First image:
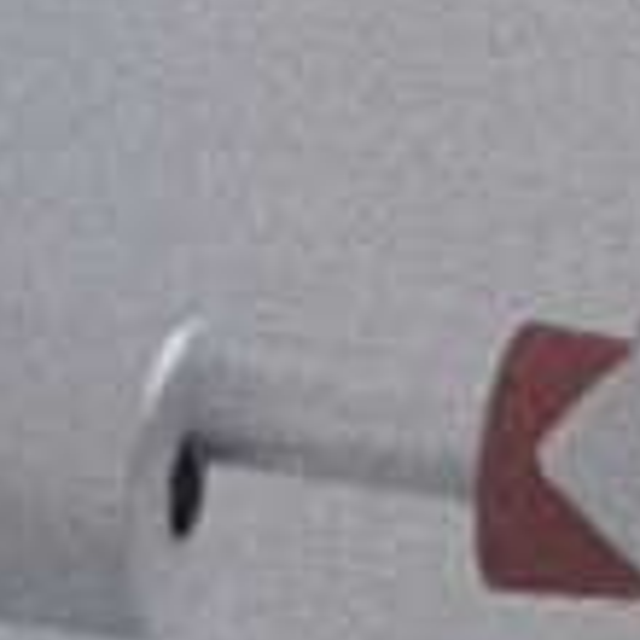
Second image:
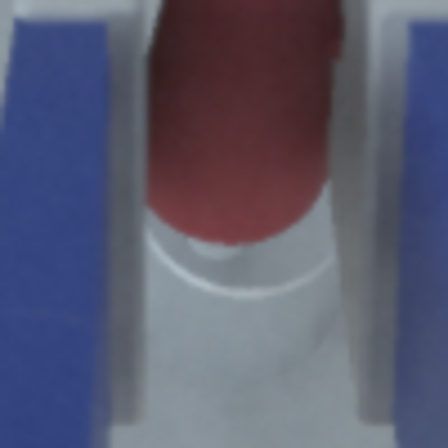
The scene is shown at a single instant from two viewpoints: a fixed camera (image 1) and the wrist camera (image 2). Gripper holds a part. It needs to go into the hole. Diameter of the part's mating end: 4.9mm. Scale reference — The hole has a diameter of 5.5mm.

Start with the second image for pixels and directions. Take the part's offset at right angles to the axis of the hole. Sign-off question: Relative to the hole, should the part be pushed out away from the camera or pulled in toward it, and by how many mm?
Out away from the camera, 3 mm

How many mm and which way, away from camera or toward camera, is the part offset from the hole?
3 mm toward the camera.

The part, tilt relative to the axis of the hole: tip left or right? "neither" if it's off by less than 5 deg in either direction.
neither

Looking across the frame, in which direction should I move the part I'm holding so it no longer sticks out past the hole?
To the right.

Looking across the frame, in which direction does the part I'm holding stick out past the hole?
To the left.

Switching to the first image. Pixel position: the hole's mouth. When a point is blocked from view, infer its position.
(187, 483)

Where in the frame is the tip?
(206, 411)

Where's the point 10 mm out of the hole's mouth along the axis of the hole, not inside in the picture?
(396, 512)

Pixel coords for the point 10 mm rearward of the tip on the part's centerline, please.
(413, 441)

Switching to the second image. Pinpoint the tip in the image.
(218, 224)

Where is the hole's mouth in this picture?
(246, 183)

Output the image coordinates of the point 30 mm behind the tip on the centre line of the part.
(241, 48)

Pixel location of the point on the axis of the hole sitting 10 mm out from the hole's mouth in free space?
(252, 129)

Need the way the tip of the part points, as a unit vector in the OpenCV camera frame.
[-0.02, 0.48, 0.88]

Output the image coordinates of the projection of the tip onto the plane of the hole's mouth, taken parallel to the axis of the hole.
(218, 225)

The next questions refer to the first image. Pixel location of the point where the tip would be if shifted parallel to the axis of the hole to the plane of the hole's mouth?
(202, 411)
